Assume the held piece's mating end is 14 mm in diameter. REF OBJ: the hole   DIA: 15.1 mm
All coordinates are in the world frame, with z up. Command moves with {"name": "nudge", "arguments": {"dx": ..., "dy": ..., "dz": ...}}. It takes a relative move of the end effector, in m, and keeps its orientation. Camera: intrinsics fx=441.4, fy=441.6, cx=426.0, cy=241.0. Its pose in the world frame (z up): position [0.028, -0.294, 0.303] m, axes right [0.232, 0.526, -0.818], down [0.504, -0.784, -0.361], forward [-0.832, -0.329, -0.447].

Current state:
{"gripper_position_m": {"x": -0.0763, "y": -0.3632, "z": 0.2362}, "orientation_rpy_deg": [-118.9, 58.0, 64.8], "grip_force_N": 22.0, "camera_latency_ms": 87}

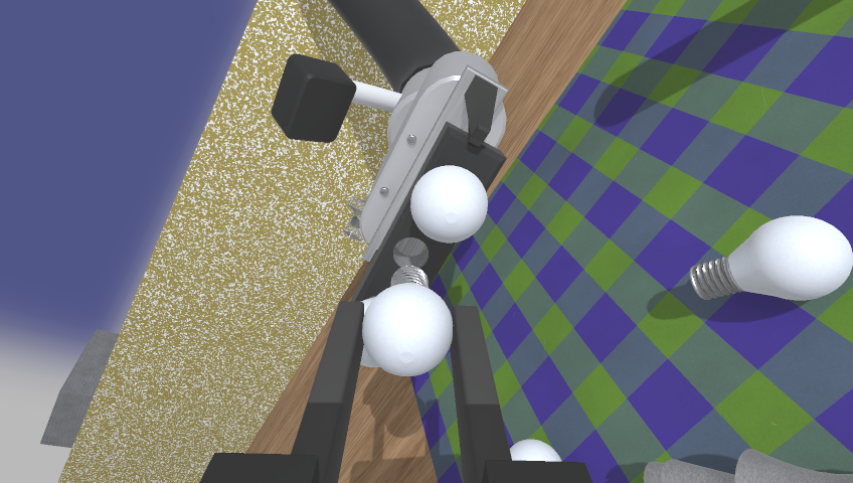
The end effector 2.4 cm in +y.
{"name": "nudge", "arguments": {"dx": 0.0000, "dy": 0.0240, "dz": 0.0000}}

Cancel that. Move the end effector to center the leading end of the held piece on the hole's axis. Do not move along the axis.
{"name": "nudge", "arguments": {"dx": 0.0000, "dy": 0.0000, "dz": 0.0000}}
